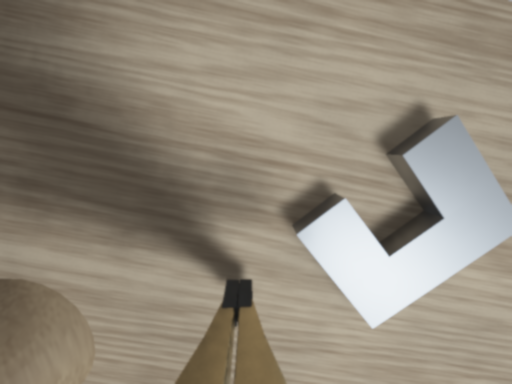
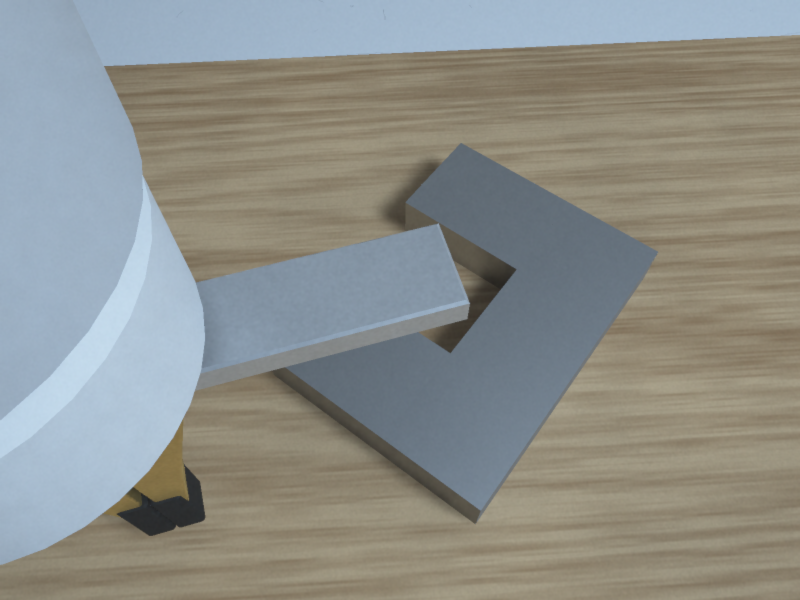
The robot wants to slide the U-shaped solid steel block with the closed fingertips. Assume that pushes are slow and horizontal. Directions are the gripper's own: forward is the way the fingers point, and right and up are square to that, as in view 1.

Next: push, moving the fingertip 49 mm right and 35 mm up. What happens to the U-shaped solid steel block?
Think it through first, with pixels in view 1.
The push goes from (239, 287) to (333, 220).
In view 1, it goes mostly right.
The center of mass is at (405, 231).
The push's line passes above the center of mass.
Pushing right, above the center of mass, turns it clockwise.
Answer: It slides, and turns clockwise by about 15° (seen from above).
